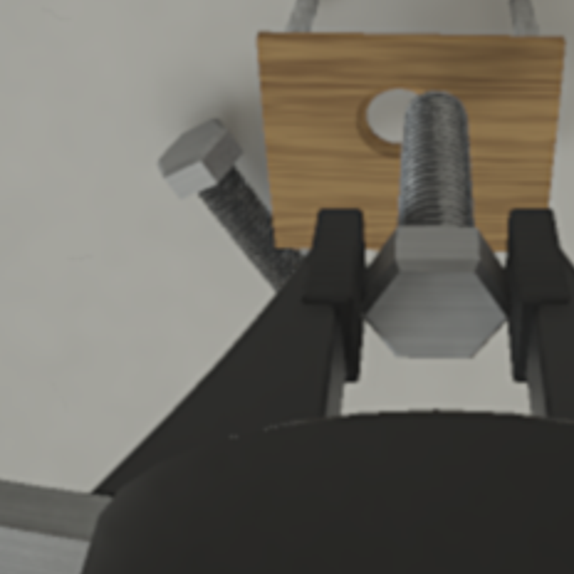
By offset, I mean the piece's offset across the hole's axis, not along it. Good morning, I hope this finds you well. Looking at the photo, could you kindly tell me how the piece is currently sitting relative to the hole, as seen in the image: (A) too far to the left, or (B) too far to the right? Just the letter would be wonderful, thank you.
B

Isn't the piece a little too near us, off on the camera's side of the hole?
Yes

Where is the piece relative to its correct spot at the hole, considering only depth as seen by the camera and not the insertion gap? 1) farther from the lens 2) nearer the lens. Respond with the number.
2

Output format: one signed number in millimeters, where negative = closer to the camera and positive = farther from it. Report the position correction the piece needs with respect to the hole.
5
